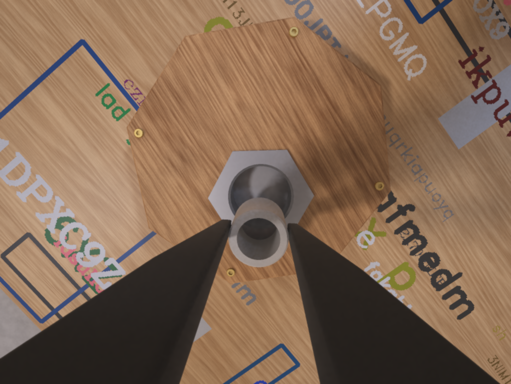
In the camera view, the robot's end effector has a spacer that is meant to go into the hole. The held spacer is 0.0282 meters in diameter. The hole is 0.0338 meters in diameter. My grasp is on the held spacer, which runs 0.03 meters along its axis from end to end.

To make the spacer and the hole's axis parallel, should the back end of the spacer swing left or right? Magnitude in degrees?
1° right

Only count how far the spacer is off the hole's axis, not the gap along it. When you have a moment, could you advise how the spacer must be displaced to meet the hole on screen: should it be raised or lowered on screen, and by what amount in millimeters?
Raised, 14 mm

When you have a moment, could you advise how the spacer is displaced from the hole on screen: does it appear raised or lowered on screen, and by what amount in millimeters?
Lowered, 14 mm
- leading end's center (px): x=259, y=222
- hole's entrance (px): x=260, y=197
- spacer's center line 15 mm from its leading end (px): x=259, y=230
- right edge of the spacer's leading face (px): x=284, y=222
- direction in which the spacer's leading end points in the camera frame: [0.03, -0.17, 0.99]
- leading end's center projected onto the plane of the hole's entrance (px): x=259, y=222
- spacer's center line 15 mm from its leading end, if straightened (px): x=259, y=229
